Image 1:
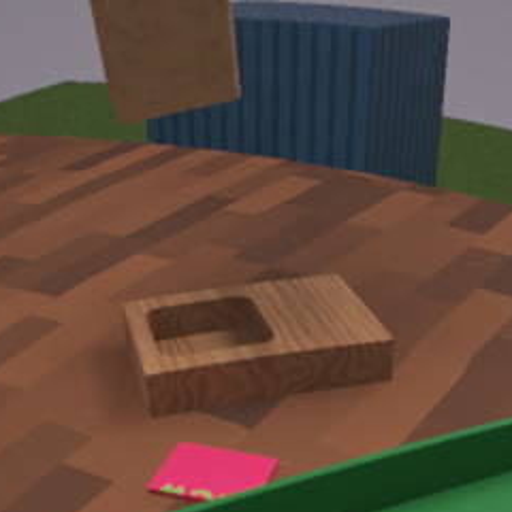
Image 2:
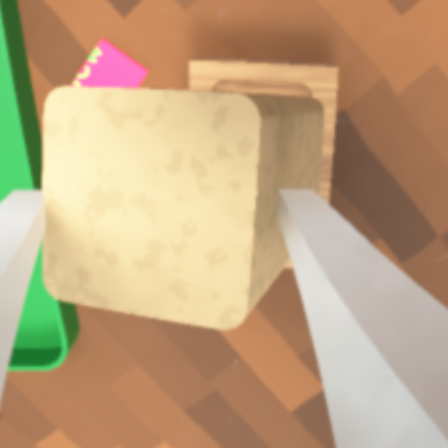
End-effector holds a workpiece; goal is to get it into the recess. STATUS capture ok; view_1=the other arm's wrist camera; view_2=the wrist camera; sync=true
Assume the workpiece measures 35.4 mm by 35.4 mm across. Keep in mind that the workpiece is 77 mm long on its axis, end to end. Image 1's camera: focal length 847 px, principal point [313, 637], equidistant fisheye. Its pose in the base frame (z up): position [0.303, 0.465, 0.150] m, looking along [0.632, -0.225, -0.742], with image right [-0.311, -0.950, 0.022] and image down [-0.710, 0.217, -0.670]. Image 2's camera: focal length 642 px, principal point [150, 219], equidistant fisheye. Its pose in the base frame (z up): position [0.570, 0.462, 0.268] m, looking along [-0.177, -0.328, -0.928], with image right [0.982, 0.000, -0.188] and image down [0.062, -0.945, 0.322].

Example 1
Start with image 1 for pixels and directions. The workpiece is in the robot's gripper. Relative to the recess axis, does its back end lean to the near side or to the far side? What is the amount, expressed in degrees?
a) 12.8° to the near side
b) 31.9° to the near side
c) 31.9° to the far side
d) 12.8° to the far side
a
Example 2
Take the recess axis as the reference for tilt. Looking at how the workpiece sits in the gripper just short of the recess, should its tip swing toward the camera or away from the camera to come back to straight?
Its tip should swing 12.8° toward the camera.
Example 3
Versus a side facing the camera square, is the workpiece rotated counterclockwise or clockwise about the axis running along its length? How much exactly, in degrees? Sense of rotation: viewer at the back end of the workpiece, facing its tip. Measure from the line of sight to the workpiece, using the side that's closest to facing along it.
Counterclockwise, 7.5°
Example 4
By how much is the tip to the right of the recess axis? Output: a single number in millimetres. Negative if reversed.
-8.0
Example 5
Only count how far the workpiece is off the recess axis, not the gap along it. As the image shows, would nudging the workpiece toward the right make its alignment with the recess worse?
No
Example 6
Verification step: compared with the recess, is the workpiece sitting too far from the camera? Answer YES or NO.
NO
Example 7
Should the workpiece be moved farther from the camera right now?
Yes
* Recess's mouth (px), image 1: [208, 324]
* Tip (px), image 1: [171, 90]
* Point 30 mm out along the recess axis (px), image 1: [204, 245]
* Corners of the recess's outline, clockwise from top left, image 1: [143, 310], [249, 294], [279, 340], [161, 358]
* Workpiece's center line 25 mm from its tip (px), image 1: [159, 17]
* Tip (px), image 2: [255, 160]
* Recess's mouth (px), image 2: [260, 130]
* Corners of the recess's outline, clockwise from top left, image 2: [212, 78], [313, 83], [307, 181], [209, 176]
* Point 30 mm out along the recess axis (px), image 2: [258, 146]
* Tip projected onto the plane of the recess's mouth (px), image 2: [261, 110]
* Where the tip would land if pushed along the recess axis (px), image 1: [185, 327]
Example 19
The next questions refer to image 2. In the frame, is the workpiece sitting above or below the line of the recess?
Above
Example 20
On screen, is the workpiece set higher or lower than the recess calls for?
higher
